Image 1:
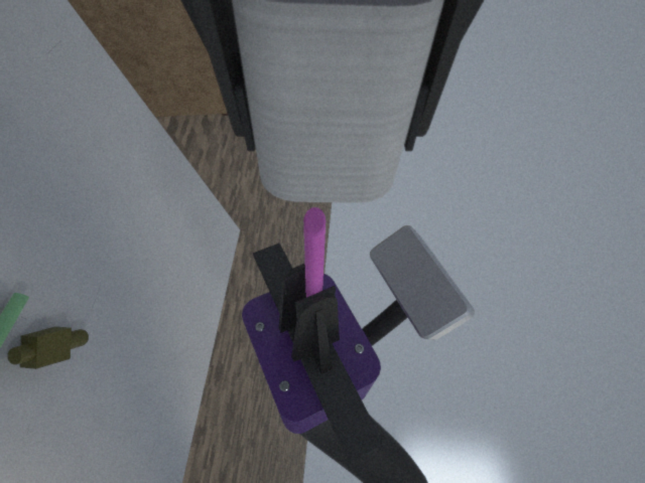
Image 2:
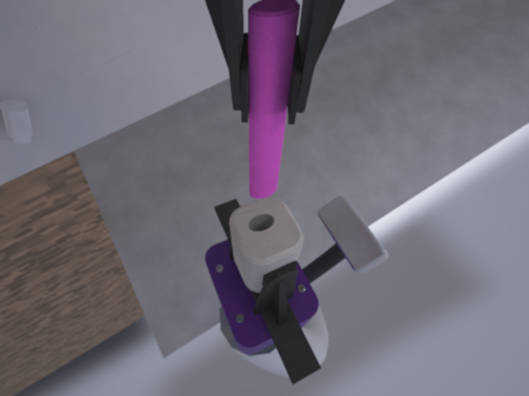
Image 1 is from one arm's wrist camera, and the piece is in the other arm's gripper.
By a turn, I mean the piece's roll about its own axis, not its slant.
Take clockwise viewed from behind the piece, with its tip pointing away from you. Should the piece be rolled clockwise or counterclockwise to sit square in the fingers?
clockwise

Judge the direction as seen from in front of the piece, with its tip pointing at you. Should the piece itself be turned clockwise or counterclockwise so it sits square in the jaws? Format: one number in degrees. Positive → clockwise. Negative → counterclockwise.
-26.6

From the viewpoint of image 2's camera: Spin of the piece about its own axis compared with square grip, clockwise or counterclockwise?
counterclockwise

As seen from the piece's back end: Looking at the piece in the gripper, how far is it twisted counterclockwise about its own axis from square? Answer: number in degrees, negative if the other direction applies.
26.6
